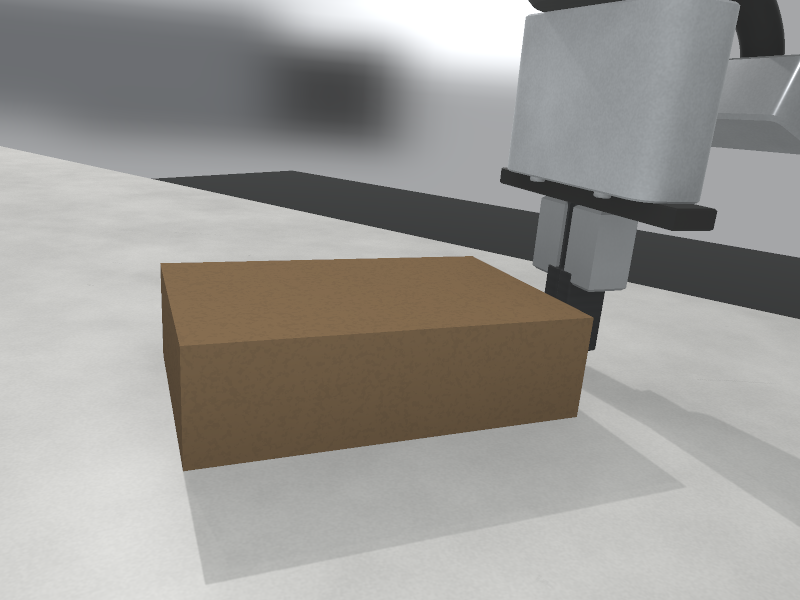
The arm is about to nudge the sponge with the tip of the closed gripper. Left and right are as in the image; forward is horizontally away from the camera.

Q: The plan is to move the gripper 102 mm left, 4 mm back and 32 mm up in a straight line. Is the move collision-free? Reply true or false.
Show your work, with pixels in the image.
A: Path of the gripper's tip: (565, 345) to (268, 234)
Height above the table: 7 mm to 40 mm
After 15 mm, a finger hits the sponge at (518, 336).
Answer: false
